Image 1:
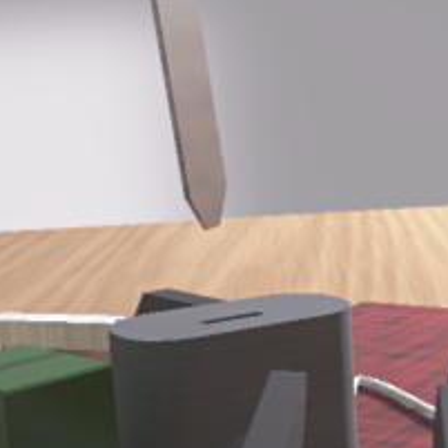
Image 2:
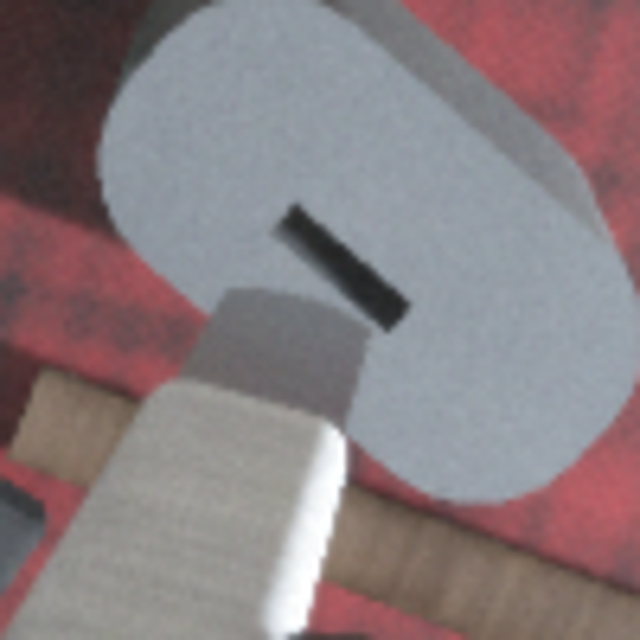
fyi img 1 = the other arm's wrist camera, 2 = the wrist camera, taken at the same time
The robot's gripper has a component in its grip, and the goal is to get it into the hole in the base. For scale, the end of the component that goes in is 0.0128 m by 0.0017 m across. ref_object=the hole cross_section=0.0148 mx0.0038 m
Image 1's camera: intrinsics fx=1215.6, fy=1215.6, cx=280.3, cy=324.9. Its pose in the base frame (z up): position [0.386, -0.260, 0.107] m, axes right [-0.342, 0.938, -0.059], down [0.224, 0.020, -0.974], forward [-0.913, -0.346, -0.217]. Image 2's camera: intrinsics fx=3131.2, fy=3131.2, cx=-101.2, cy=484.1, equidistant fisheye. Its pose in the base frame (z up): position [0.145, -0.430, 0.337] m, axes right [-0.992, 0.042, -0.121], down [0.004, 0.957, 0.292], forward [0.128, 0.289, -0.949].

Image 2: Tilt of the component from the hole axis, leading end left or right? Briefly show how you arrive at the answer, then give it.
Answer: Leading end at (304, 302)
50 mm back along its center line: (254, 420)
If it were straight, that would be at (306, 466)
The difference has a component of 54.0 px left
At about 13.93 px/mm, that's 54.0 / 13.93 = 3.9 mm
Its tail end leans asin(3.9 / 50) = 4° that way, so its leading end points right
Answer: right
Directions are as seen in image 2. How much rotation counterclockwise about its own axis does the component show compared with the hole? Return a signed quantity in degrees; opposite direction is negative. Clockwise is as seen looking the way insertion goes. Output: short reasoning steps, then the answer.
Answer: Across its leading end, its midline runs from (279, 294) to (329, 309)
Matched to the hole, that would run from (284, 284) to (323, 319)
So it's rolled about 26° counterclockwise
Answer: +26
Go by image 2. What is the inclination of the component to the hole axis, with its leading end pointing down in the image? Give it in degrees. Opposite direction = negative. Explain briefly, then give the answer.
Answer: Leading end at (304, 302)
50 mm back along its center line: (254, 420)
If it were straight, that would be at (306, 466)
The difference has a component of 42.8 px up in the image
At about 13.41 px/mm, that's 42.8 / 13.41 = 3.2 mm
Its tail end leans asin(3.2 / 50) = 4° that way, so its leading end points down in the image
Answer: +4
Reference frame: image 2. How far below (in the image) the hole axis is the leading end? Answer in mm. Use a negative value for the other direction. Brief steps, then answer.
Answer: Leading end at (304, 302), hole at (341, 268)
Gap along the axis ≈ 20.8 mm
Pushed straight in, it lands at (303, 249)
Its miss has a component of 17.9 px up in the image
Scale that way ≈ 10.42 px/mm
Offset = 17.9 / 10.42 = 1.7 mm
Answer: -1.7
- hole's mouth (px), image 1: (232, 317)
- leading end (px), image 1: (212, 228)
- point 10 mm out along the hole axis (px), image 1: (229, 273)
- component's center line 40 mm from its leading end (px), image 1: (181, 41)
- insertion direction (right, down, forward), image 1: [0.06, 0.97, 0.22]
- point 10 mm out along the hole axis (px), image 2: (343, 293)
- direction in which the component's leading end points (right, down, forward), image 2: [0.20, -0.23, 0.95]
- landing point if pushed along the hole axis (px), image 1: (218, 321)
